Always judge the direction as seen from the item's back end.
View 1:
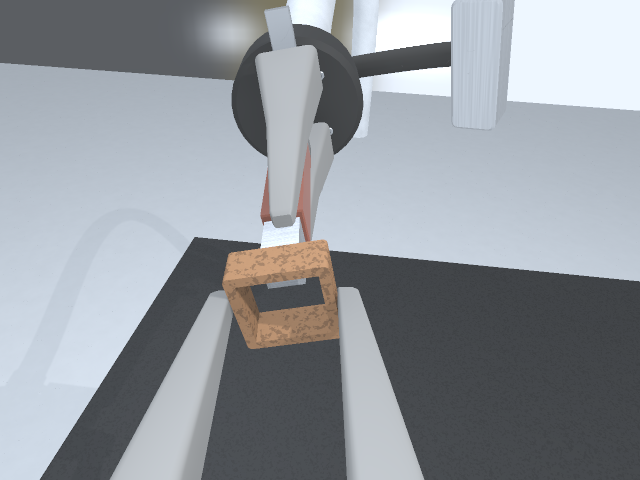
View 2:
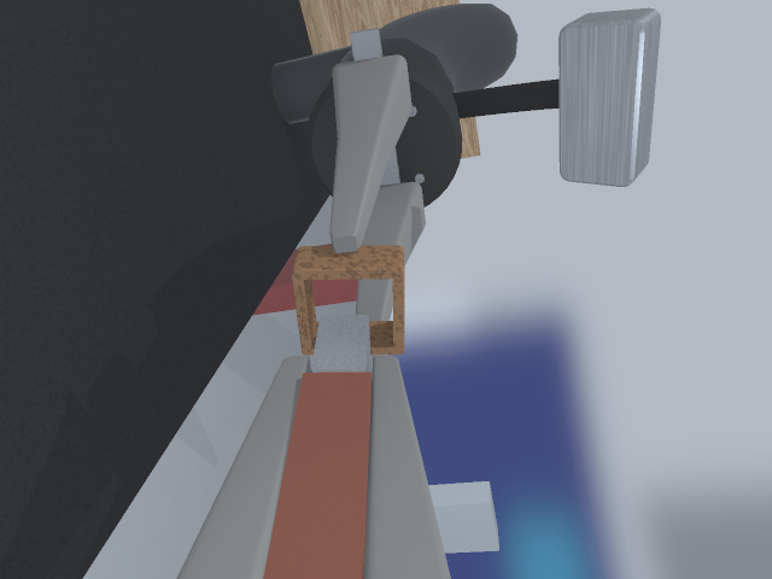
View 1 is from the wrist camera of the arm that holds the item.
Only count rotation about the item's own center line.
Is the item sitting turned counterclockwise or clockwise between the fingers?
Counterclockwise
